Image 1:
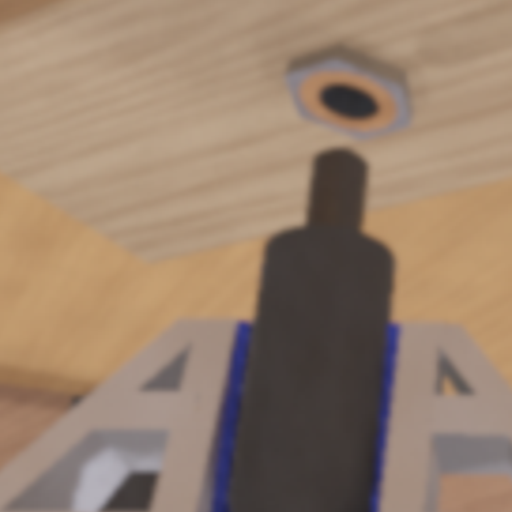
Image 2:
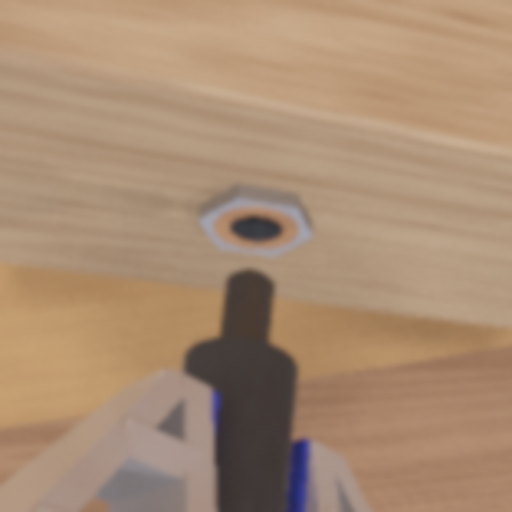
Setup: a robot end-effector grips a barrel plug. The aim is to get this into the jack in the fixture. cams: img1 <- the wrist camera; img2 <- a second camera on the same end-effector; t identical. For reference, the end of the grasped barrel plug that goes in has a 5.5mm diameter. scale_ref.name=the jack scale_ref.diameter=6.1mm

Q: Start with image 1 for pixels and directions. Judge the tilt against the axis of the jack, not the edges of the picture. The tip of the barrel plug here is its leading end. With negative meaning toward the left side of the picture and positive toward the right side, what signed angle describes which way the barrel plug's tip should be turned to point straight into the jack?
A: +6°

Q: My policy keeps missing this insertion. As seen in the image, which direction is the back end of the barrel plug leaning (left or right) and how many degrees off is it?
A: Right, 6 degrees

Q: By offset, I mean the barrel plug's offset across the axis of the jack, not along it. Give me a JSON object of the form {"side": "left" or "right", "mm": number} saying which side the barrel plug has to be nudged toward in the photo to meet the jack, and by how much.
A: {"side": "left", "mm": 0.6}

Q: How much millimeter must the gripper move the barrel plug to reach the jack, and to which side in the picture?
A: 0.6 mm to the left
